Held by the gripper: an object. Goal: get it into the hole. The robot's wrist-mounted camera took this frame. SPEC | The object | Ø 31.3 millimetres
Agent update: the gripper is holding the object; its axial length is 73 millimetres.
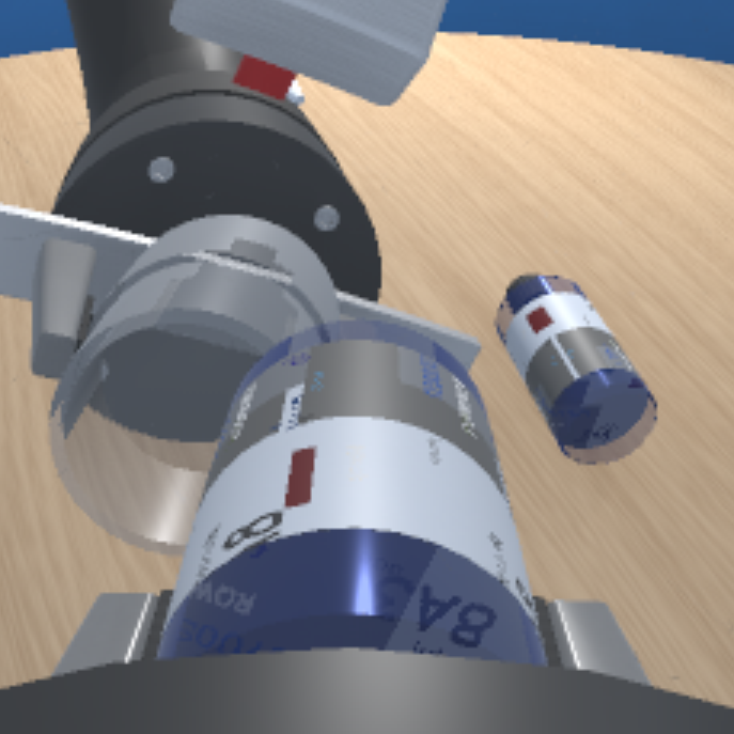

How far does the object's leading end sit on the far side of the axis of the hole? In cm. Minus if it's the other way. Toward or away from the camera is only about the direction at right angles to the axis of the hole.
-1.40

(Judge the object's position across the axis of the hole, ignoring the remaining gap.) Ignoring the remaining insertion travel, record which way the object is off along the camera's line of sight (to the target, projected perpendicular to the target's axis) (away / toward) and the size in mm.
Toward, 14.0 mm

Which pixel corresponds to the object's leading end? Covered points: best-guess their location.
(357, 436)

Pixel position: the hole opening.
(182, 440)

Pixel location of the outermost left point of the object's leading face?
(246, 414)

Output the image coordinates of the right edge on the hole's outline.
(303, 461)

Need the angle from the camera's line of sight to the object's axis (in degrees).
25°

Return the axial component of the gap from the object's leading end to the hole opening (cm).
1.87 cm

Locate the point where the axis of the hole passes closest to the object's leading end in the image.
(160, 503)

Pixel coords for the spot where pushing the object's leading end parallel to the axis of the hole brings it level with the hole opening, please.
(358, 380)

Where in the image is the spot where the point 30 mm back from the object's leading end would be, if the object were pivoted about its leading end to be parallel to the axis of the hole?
(357, 571)
